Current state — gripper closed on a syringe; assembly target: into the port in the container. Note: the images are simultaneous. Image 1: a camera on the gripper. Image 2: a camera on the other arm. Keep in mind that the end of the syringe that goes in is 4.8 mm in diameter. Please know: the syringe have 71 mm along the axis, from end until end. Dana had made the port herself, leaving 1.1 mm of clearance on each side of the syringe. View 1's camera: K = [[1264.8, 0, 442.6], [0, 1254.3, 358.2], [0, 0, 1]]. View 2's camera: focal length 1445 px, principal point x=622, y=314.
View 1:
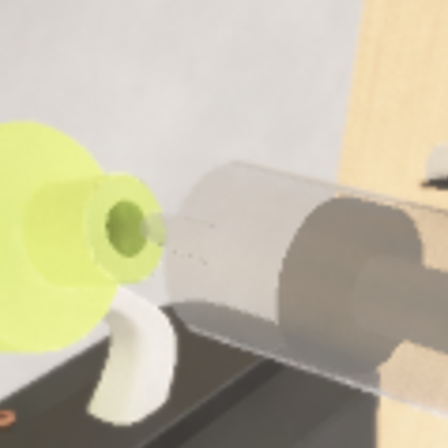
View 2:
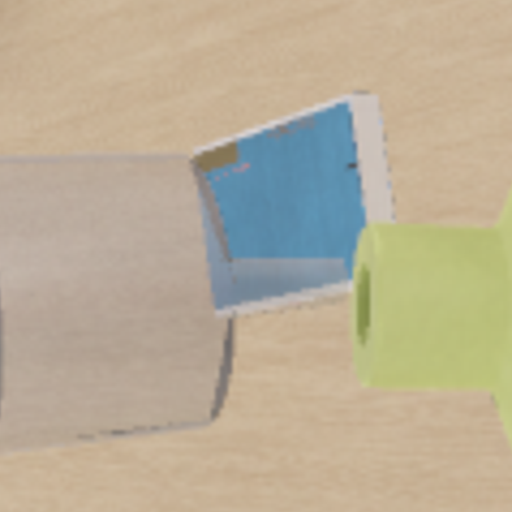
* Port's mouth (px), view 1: x=127, y=228
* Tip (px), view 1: x=152, y=226
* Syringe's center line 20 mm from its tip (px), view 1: x=277, y=263
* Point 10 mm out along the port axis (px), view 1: x=188, y=222
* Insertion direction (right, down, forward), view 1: [-0.85, 0.02, 0.52]
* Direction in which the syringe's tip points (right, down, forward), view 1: [-0.83, -0.26, 0.49]
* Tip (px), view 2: x=339, y=280
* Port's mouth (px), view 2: x=363, y=304
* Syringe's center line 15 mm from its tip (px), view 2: x=155, y=293
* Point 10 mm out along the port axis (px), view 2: x=239, y=301
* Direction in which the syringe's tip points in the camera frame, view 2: [0.82, -0.08, 0.57]
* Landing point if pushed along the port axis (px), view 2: x=365, y=281
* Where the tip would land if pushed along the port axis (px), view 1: x=139, y=228

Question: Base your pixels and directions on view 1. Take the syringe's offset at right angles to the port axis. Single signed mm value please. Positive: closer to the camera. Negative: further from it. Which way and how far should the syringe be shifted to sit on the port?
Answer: 2.0

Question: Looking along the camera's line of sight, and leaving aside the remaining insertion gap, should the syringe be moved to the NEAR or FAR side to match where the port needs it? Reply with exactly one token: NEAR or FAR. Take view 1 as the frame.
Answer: NEAR

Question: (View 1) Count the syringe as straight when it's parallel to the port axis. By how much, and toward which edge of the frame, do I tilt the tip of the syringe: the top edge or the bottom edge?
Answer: 16.2° toward the bottom edge

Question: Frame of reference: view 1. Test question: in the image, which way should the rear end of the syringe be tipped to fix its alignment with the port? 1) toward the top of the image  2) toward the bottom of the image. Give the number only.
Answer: 1
